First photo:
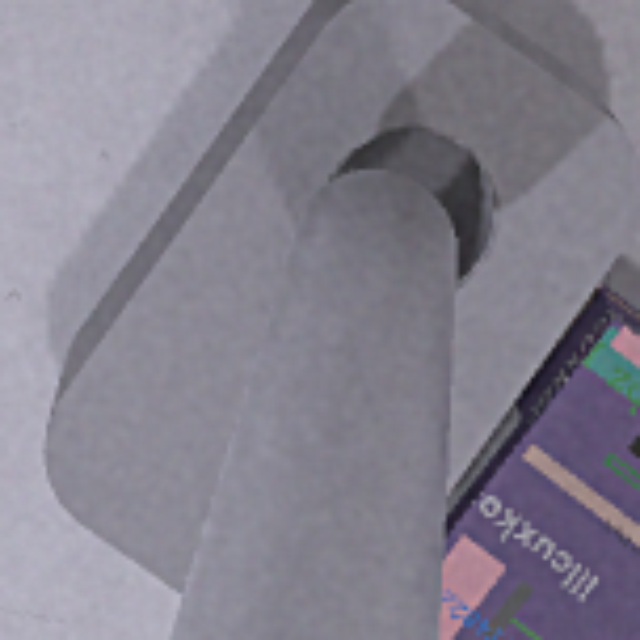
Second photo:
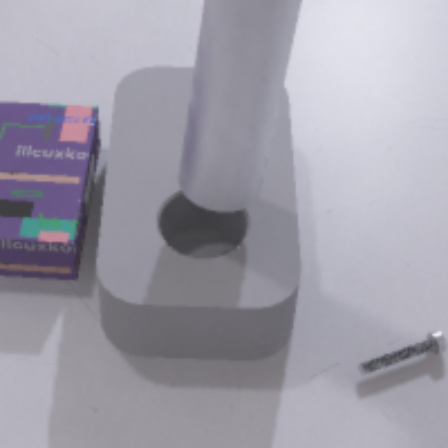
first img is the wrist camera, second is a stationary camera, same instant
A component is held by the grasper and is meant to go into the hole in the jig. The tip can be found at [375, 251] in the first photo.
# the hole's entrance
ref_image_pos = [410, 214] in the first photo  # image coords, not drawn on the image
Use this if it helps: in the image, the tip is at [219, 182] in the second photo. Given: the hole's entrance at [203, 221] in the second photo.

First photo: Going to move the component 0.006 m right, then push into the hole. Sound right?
Not yet. Swing the component's tail end 7° right, pivoting on its tip. Then make that move, and slide it straight in.

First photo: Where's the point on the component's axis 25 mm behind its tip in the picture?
[361, 329]

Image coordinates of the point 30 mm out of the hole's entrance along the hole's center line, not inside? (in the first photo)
[431, 298]

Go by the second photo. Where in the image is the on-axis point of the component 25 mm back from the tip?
[233, 106]

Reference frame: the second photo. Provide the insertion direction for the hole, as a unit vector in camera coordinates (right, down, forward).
[0.01, 0.73, 0.68]

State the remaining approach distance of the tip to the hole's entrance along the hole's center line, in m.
0.011 m

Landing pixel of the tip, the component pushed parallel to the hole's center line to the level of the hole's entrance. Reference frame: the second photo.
[218, 210]

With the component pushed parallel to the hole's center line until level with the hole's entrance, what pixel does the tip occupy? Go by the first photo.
[370, 222]
